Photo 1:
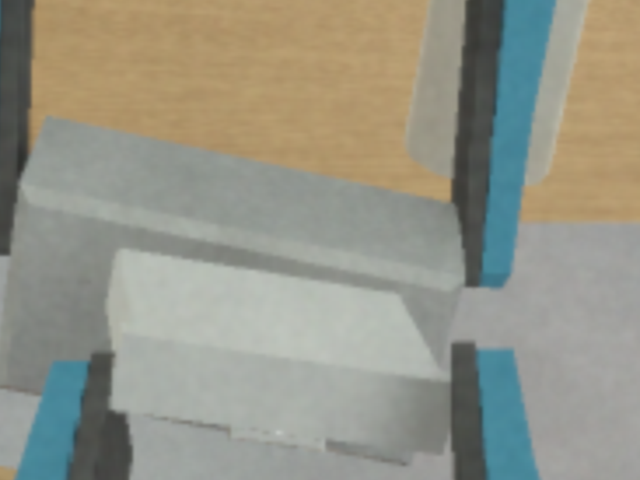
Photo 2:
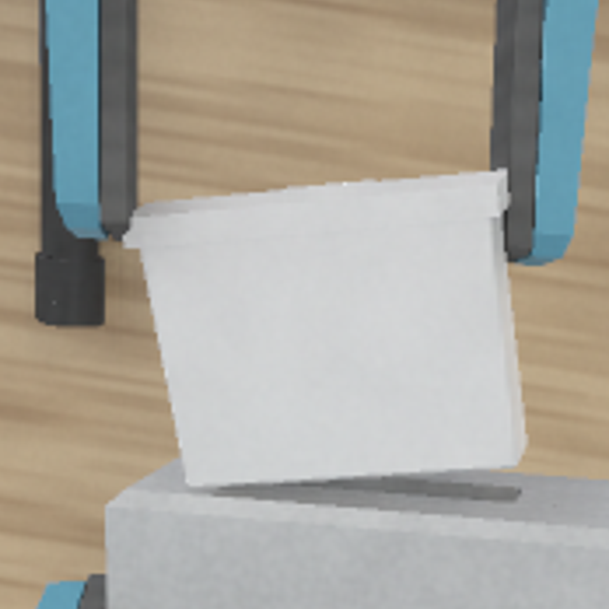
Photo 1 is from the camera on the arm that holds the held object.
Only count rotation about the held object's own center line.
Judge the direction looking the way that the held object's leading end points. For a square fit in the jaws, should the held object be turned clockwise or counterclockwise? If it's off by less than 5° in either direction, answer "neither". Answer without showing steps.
counterclockwise
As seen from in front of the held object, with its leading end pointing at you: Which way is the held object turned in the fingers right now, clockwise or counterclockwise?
counterclockwise
